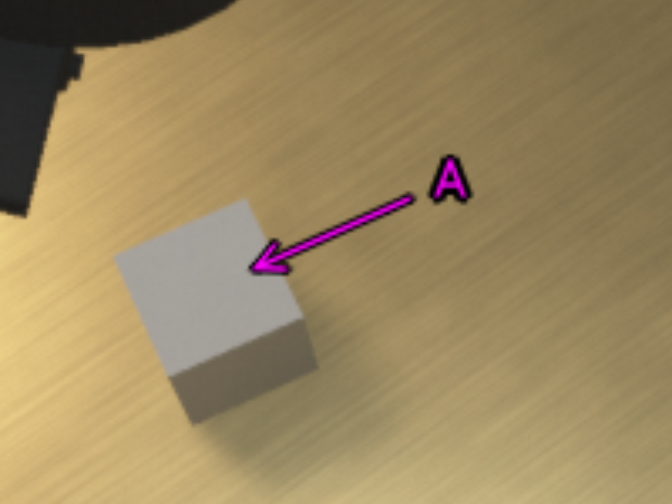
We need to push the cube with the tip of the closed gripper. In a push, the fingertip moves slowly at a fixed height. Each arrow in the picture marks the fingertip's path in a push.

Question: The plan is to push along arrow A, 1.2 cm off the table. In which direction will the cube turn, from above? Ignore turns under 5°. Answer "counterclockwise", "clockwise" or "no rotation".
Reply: counterclockwise
